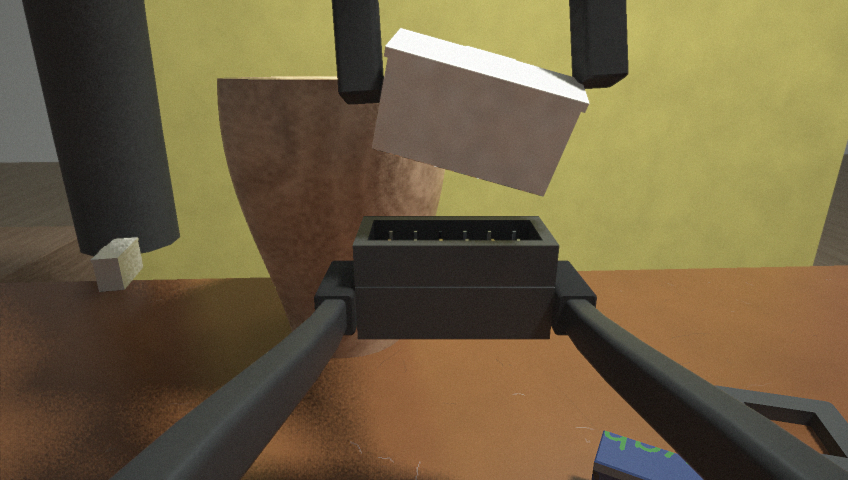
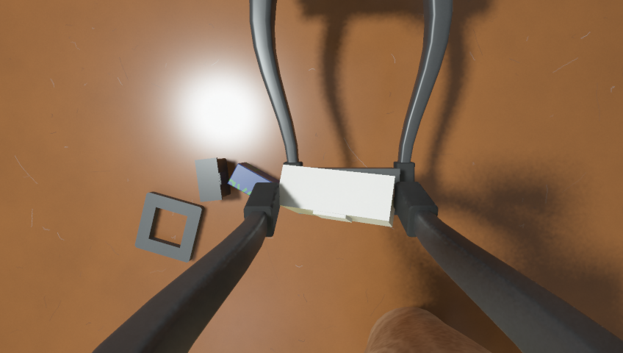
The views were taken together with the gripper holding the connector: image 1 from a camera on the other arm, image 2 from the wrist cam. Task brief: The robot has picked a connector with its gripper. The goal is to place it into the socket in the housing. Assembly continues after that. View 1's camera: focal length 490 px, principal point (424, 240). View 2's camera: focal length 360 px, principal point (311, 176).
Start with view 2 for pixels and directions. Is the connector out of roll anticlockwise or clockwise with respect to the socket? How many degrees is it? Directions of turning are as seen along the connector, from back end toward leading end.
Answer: Clockwise, 7°
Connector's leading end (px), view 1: (460, 158)
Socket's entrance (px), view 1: (453, 229)
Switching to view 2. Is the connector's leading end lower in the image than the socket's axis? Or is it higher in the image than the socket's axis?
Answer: Lower
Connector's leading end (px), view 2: (345, 201)
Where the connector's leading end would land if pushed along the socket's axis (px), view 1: (458, 225)
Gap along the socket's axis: 16.4 mm
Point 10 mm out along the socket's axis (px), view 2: (349, 193)
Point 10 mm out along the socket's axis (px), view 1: (454, 188)
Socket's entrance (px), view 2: (348, 191)
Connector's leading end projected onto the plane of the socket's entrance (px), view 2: (345, 197)
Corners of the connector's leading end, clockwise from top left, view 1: (385, 123), (540, 167), (543, 197), (371, 149)
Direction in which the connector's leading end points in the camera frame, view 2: [0.29, 0.24, 0.93]
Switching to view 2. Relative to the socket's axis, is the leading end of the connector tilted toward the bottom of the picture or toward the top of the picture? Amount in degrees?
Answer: Down, 16°
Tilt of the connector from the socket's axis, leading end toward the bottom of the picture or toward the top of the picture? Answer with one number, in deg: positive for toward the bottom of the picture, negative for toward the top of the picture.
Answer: 16
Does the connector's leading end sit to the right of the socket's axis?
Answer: No
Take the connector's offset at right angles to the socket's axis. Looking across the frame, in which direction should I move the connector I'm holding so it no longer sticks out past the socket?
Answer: To the right.
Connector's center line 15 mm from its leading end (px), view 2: (337, 194)
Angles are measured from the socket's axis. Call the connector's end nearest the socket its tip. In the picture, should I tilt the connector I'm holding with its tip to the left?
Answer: Yes
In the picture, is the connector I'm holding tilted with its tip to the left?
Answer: No
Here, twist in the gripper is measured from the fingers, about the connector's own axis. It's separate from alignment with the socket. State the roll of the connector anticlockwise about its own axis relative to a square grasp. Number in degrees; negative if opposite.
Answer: -10
